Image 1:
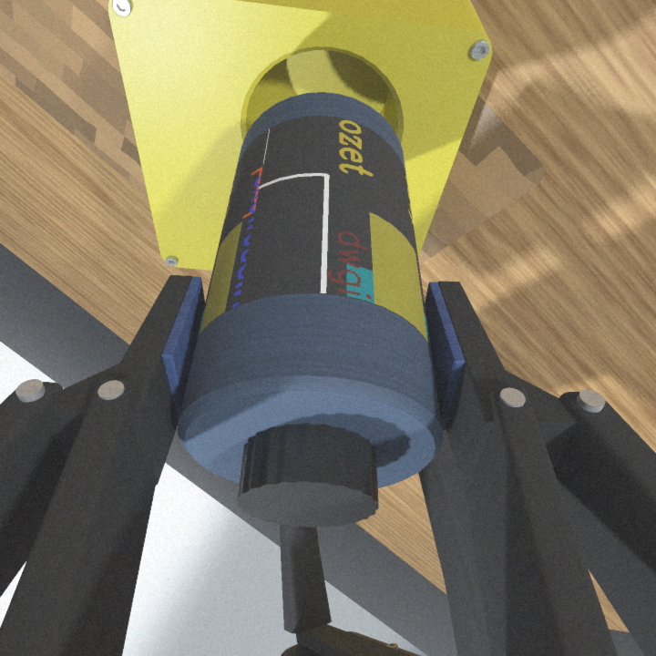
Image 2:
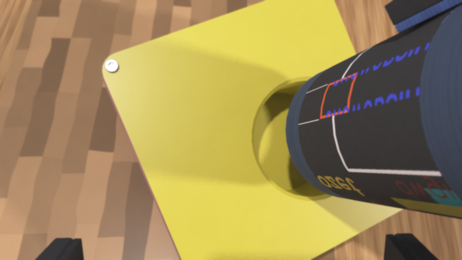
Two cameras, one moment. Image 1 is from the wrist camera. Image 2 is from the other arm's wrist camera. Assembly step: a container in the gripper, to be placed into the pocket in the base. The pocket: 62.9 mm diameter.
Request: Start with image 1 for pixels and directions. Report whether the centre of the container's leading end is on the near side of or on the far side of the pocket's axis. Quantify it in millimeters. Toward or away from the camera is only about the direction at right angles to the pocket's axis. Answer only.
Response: Near side, 3.0 mm
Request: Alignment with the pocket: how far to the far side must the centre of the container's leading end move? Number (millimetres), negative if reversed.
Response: 3.0
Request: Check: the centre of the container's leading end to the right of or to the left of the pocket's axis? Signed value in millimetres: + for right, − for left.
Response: 0.3
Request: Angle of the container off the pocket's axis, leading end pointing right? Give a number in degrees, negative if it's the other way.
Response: 0.7
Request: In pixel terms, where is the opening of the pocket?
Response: (321, 133)
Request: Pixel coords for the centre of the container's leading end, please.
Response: (321, 170)
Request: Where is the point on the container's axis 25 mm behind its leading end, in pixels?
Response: (319, 214)
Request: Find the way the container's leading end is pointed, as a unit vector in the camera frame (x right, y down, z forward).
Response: [0.03, -0.79, 0.62]
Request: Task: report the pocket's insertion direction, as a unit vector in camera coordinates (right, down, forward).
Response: [0.01, -0.79, 0.62]
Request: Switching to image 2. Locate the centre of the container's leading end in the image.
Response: (344, 132)
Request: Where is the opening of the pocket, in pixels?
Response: (311, 137)
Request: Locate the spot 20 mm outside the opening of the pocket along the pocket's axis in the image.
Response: (328, 135)
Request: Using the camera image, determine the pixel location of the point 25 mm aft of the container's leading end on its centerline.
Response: (376, 127)
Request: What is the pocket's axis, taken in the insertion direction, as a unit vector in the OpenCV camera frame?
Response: [-0.23, 0.07, 0.97]
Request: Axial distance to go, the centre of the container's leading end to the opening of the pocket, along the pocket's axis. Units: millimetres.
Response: 30.4 mm
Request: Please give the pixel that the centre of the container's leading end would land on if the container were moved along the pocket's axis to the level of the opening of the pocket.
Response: (316, 135)
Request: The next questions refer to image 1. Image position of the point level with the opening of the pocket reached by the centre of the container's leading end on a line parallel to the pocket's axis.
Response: (322, 126)
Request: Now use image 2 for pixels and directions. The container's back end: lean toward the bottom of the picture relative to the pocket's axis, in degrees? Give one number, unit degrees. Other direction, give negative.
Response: -0.7
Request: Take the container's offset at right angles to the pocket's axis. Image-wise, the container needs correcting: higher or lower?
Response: Lower
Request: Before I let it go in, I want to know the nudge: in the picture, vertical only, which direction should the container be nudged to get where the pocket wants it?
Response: Down
